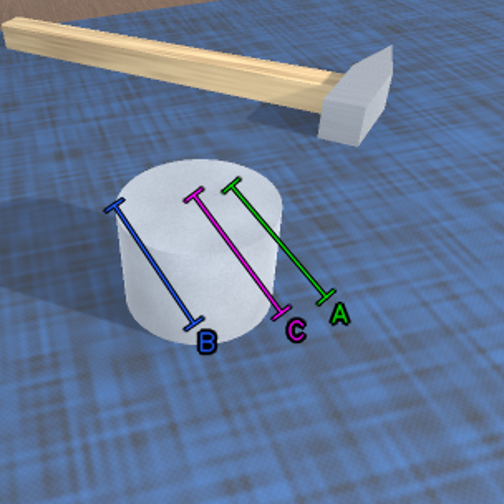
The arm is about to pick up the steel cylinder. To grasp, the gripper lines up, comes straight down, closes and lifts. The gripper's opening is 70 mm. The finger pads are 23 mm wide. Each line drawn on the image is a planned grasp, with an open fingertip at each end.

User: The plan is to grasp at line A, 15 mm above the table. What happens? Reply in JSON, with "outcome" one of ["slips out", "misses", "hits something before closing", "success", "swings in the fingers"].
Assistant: {"outcome": "slips out"}
